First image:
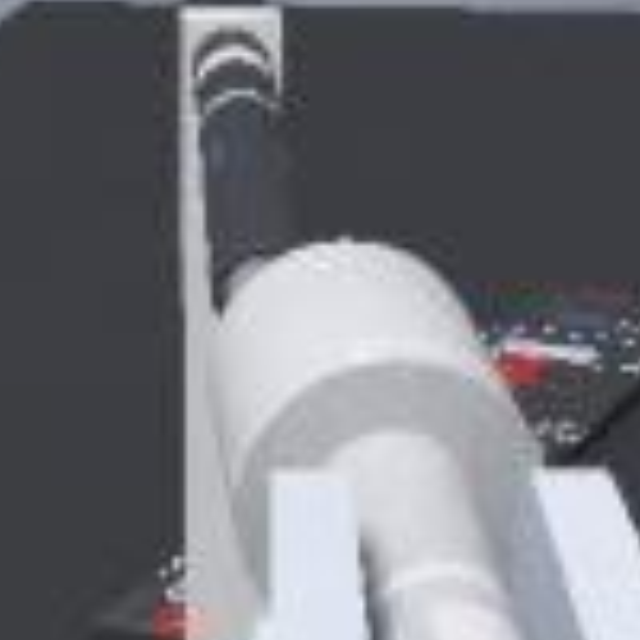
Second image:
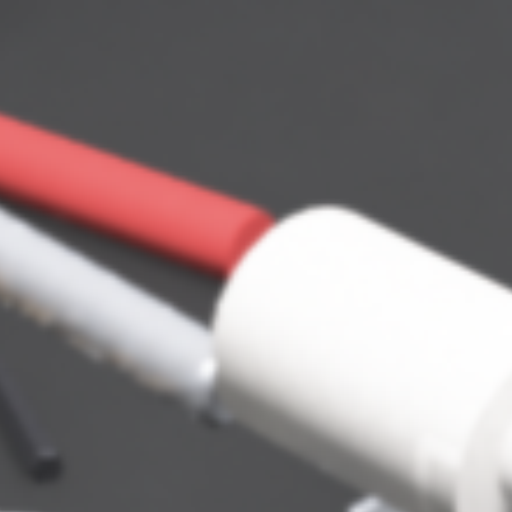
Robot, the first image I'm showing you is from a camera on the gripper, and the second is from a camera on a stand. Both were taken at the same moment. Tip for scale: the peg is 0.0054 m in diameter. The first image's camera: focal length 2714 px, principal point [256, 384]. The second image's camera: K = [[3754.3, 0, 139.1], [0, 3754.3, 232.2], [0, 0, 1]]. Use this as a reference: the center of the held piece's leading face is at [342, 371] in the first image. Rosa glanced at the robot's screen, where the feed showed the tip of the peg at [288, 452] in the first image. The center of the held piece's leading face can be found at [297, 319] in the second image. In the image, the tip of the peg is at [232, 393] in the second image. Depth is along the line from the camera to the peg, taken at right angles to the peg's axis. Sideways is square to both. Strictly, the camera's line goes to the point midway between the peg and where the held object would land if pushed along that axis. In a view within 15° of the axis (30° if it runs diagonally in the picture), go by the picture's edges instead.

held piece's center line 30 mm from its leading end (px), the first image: [414, 572]
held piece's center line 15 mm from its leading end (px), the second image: [462, 406]
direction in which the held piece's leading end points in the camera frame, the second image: [-0.64, -0.34, 0.69]
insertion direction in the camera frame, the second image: [-0.61, -0.34, 0.72]
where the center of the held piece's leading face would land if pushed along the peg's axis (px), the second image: [272, 305]
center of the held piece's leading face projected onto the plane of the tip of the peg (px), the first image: [340, 359]
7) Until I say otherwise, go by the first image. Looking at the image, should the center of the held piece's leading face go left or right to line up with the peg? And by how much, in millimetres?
left, 3.8 mm
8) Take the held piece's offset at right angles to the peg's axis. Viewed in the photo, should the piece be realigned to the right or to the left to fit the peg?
Left
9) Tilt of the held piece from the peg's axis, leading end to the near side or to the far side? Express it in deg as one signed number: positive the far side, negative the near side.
-1
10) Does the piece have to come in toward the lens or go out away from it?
out
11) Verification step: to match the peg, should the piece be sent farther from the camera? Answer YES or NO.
YES
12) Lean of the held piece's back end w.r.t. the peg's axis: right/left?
right
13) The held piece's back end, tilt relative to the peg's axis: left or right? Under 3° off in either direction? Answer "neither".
neither
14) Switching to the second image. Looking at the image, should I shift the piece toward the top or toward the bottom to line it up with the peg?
Shift it toward the bottom of the image.
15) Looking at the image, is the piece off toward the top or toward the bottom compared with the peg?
It's off toward the top of the image.
